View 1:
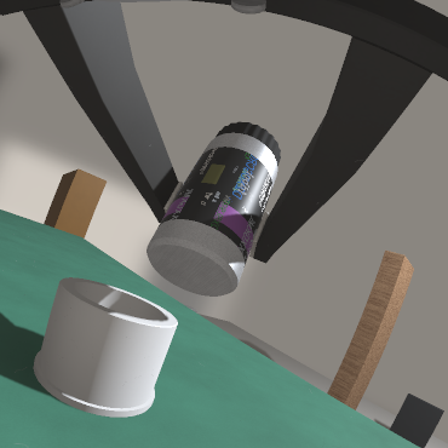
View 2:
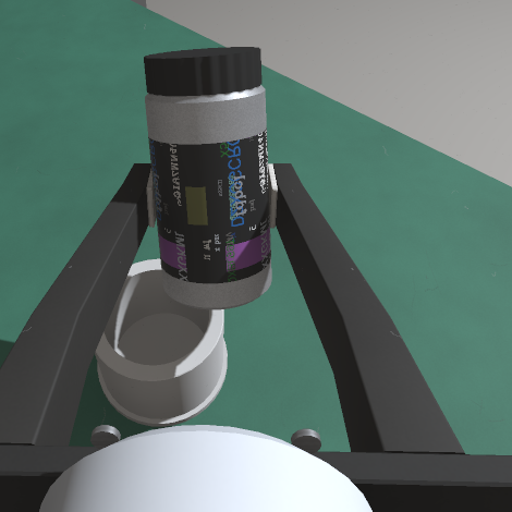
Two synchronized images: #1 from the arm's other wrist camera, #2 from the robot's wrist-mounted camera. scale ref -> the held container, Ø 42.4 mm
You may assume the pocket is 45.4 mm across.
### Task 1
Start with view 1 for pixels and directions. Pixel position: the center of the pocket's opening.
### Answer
[119, 300]
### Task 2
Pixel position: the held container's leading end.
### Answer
[189, 272]
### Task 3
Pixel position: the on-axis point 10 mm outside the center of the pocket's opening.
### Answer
[126, 279]
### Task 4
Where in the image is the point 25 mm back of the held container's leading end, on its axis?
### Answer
[209, 229]
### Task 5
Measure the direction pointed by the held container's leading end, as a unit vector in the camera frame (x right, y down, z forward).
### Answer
[-0.33, 0.84, -0.43]
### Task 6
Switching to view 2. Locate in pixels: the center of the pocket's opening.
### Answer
[155, 314]
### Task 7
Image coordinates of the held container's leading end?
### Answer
[217, 284]
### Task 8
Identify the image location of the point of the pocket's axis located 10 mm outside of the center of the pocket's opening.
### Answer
[154, 301]
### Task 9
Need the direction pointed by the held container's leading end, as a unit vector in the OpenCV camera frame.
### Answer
[0.07, 0.96, 0.28]
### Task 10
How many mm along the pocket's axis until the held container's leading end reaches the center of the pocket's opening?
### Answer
23.3 mm
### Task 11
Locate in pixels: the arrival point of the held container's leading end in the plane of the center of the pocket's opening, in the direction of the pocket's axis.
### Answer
[217, 314]
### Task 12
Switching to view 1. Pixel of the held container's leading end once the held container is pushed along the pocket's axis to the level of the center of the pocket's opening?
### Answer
[170, 322]
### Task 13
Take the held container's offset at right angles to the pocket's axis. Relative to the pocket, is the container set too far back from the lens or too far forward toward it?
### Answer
Too far forward toward the lens, 8.1 mm.
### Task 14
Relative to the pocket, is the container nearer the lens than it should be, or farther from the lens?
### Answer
Nearer
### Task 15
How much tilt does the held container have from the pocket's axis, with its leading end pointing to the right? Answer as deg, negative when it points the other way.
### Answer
-5
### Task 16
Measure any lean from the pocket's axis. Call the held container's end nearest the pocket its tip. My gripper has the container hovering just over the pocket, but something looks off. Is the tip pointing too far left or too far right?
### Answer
Too far left.
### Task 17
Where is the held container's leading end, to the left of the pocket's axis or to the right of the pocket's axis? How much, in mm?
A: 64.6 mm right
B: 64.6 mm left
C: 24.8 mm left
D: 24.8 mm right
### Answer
D
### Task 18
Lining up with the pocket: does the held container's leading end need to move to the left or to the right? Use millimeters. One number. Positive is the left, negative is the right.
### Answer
24.8
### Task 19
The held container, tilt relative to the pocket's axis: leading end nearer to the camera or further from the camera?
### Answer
Nearer
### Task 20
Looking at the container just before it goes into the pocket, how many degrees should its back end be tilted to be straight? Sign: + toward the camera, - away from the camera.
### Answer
+28°
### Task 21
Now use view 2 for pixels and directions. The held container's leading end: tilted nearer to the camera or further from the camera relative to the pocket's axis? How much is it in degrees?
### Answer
Nearer, 29°
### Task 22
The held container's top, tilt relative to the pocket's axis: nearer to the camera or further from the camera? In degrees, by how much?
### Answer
Further, 29°
